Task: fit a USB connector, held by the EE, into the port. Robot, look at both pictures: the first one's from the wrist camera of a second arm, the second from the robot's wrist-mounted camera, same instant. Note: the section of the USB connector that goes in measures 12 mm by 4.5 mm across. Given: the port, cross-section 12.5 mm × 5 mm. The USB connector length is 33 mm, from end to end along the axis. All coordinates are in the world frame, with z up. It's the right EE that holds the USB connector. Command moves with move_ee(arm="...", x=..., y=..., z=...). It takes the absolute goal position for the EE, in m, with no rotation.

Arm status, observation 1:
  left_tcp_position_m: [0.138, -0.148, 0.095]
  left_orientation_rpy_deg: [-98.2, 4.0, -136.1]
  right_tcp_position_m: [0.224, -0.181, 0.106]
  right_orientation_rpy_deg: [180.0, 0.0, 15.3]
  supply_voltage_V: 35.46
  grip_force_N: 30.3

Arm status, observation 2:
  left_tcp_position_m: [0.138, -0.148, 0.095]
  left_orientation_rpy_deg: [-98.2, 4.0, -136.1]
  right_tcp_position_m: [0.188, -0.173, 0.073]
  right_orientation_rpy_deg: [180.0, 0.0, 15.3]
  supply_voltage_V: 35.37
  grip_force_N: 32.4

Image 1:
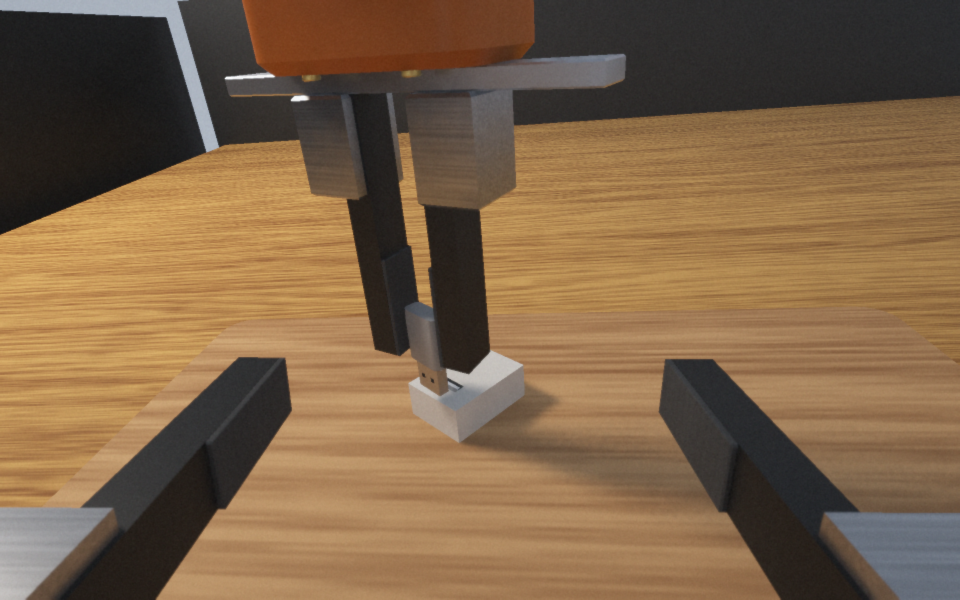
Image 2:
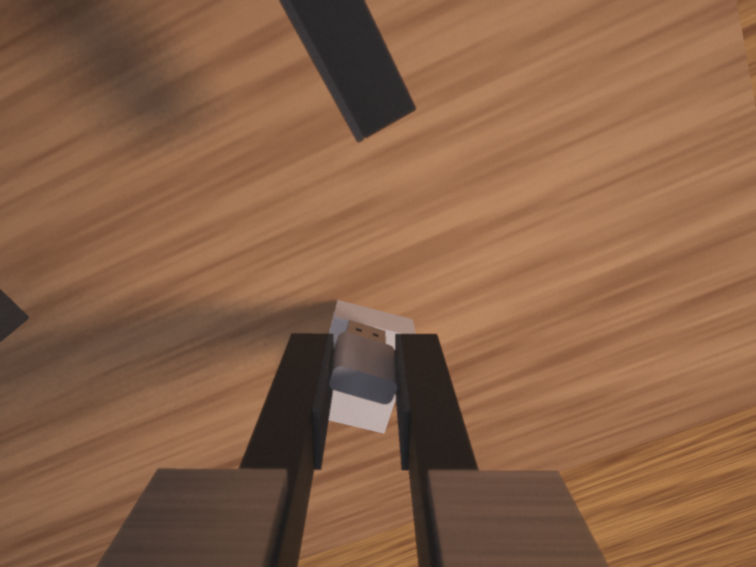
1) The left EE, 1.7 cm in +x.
move_ee(arm="left", x=0.155, y=-0.148, z=0.095)
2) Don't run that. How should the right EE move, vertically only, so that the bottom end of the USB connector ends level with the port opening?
move_ee(arm="right", x=0.188, y=-0.173, z=0.067)
